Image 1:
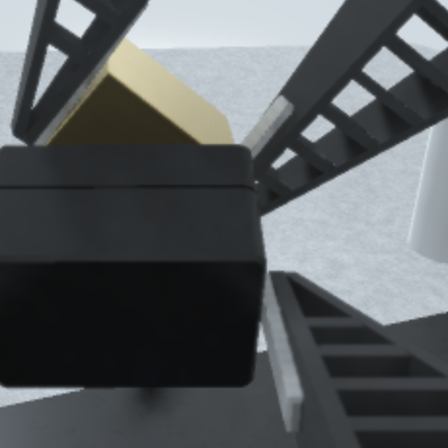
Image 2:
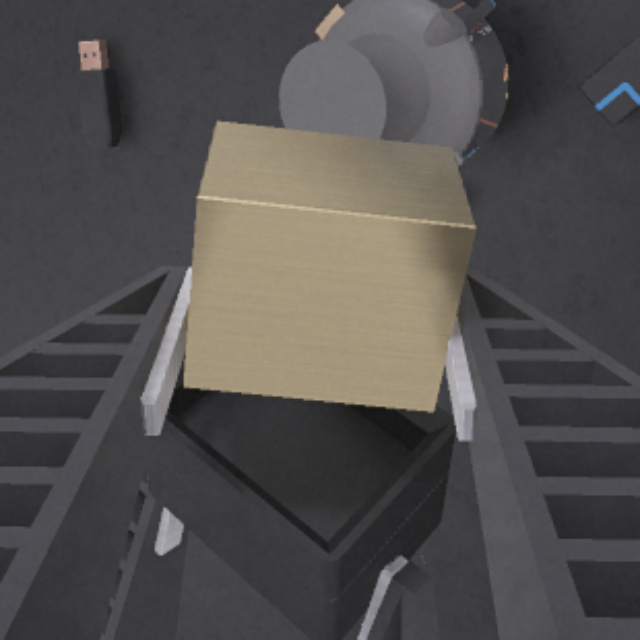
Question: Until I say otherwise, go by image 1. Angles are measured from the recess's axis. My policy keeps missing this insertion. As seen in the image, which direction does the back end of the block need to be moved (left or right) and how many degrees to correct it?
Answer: Right, 2 degrees
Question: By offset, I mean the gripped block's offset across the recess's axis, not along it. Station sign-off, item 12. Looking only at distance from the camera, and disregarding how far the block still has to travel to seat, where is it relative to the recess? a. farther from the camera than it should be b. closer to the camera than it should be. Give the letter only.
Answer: a
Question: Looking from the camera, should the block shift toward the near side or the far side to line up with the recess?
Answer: Near side
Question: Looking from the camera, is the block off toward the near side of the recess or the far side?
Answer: Far side
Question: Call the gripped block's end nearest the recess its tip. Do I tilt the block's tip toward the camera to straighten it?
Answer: No.
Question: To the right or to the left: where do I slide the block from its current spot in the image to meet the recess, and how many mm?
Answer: To the left, 2.3 mm
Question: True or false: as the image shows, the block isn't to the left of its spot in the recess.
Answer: True
